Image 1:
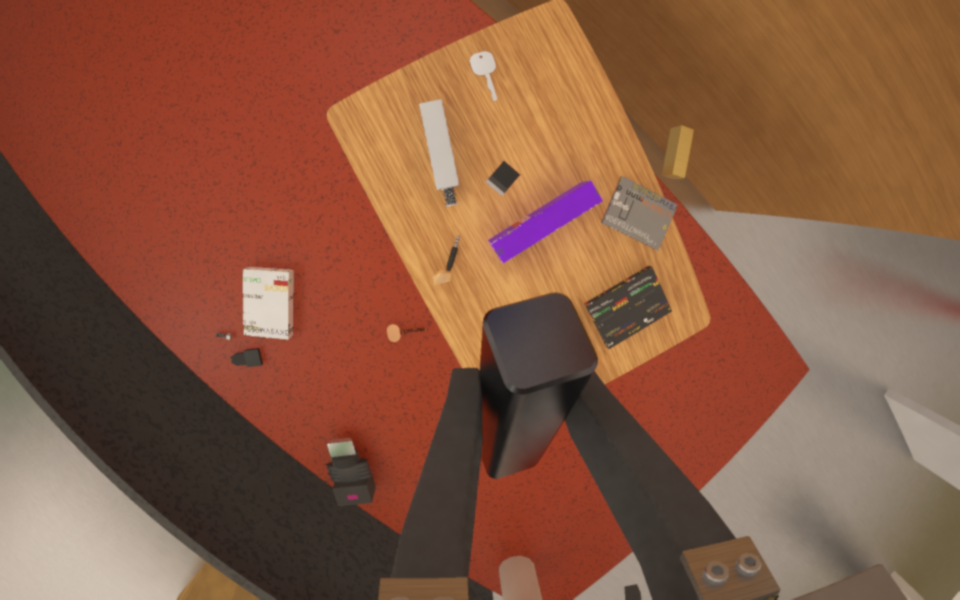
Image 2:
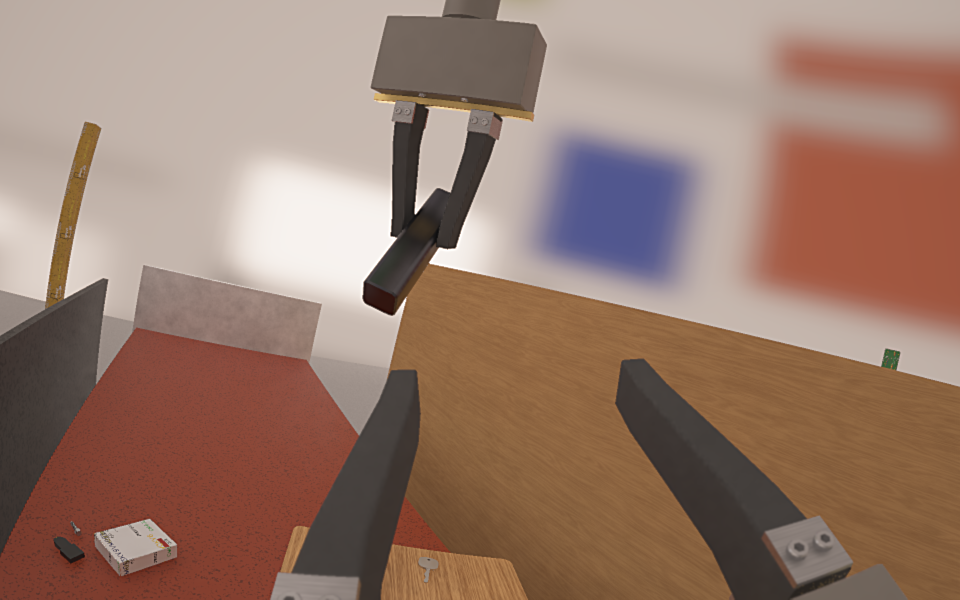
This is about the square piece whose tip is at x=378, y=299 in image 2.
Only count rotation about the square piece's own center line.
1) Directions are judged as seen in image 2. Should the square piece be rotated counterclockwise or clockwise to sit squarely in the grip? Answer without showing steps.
Counterclockwise
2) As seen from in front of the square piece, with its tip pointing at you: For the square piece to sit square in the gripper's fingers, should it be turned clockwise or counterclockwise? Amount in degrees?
14.9° counterclockwise
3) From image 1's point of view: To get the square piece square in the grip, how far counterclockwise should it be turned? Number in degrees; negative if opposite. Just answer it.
-14.9
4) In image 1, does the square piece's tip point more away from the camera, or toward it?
Away
